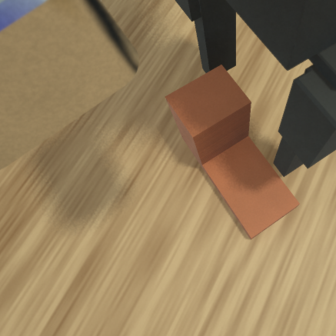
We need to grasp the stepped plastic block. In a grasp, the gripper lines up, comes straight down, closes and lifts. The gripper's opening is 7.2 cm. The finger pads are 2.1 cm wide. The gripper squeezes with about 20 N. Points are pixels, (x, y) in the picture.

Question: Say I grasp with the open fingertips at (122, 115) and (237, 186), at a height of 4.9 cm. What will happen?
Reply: It slips out as the fingers close.
